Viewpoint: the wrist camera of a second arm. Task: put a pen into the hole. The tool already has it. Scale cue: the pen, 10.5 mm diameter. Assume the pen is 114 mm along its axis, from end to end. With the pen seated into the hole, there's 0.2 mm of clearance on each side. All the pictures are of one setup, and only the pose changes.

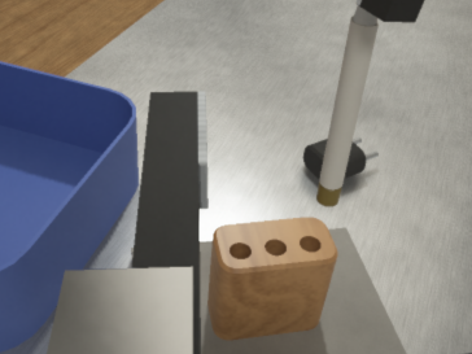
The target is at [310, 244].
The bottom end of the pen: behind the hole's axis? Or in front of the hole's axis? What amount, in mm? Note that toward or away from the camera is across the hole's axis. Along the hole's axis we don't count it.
2.4 mm behind
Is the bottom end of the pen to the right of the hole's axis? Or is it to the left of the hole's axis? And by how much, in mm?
3.0 mm right
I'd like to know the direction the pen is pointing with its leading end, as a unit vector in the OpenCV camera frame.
[-0.05, 0.79, 0.62]
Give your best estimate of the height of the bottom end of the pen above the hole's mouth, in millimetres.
28.1

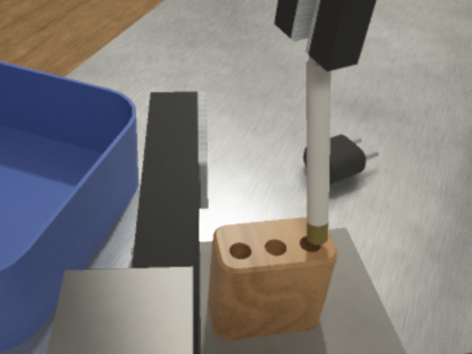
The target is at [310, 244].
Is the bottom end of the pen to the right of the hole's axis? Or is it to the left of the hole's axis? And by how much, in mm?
2.9 mm right
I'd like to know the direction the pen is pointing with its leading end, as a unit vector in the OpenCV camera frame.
[0.06, 0.90, 0.44]
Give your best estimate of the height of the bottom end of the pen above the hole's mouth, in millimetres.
3.5

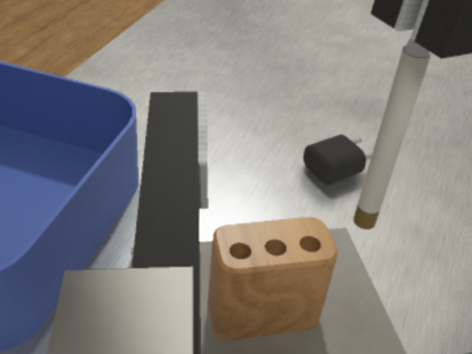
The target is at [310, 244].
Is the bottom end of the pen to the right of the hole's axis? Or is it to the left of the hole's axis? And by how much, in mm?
21.7 mm right
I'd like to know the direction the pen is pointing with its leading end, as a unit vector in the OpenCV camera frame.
[-0.07, 0.77, 0.63]
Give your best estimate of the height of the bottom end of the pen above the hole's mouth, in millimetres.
21.0

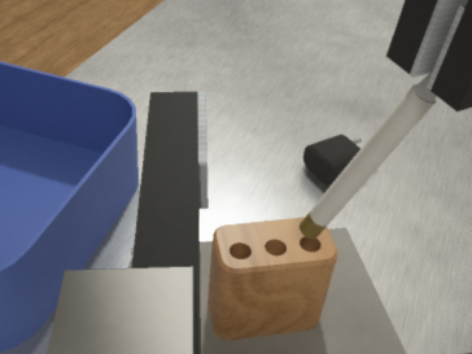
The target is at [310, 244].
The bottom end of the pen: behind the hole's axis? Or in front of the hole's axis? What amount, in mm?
4.8 mm in front
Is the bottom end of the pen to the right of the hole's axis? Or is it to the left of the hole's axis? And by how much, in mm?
2.5 mm left
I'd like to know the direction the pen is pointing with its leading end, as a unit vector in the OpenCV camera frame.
[-0.40, 0.65, 0.65]
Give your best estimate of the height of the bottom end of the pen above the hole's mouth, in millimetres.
12.9
